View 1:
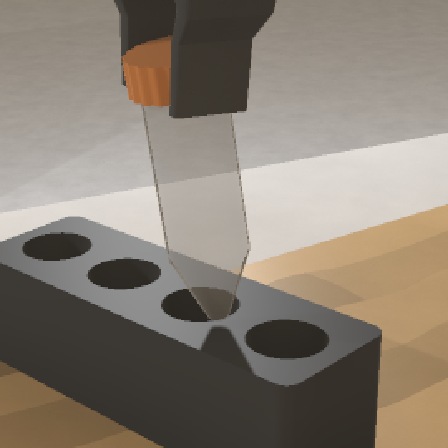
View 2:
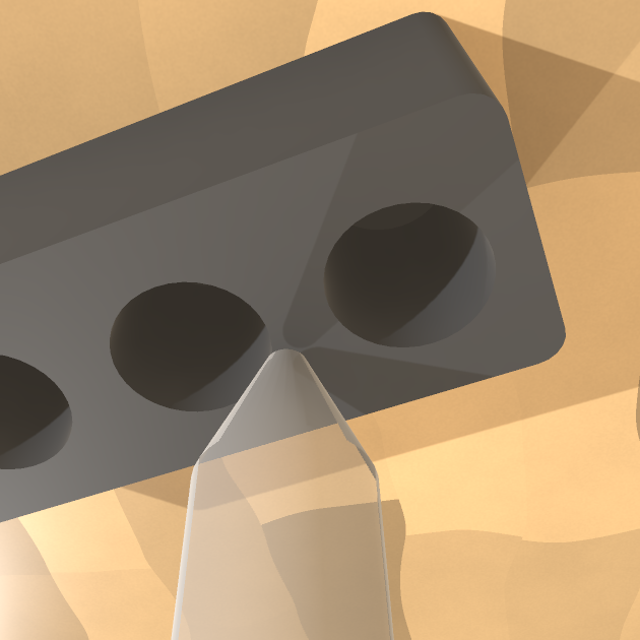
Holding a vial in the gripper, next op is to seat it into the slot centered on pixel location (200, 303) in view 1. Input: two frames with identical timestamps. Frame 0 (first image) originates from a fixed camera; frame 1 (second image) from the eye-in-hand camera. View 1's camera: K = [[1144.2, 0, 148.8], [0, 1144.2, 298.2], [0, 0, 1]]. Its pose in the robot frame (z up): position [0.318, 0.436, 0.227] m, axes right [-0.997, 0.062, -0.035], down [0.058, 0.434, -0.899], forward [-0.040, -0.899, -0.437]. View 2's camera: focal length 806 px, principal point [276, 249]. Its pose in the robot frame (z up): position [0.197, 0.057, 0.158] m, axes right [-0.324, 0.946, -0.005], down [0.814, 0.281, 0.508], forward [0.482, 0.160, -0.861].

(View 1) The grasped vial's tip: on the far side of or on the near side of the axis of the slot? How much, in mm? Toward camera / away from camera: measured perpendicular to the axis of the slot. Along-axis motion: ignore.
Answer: near side, 15.4 mm

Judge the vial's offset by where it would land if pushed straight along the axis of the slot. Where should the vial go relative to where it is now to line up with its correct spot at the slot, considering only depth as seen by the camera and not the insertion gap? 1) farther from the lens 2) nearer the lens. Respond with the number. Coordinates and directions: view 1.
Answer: 1

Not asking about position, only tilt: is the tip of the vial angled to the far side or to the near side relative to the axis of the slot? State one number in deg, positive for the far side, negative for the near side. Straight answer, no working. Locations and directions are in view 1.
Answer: 2.4

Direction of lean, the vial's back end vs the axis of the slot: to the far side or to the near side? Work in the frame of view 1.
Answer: near side

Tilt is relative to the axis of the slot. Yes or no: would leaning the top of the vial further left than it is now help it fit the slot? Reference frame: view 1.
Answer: no

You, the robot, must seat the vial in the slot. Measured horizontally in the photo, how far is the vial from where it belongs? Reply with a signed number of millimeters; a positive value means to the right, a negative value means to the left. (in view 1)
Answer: +6.4 mm

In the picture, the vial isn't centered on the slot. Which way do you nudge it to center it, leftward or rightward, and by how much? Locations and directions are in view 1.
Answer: Leftward, 6.4 mm
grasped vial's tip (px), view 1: [218, 316]
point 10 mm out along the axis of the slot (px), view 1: [199, 278]
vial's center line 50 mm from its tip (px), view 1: [198, 182]
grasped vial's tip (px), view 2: [286, 363]
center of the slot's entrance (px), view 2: [190, 350]
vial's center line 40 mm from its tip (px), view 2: [283, 583]
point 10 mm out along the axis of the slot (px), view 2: [184, 387]
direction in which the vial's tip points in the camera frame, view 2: [0.02, -0.62, 0.79]
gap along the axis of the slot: 2.8 mm
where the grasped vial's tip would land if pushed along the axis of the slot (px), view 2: [286, 353]
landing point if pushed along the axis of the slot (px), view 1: [218, 323]
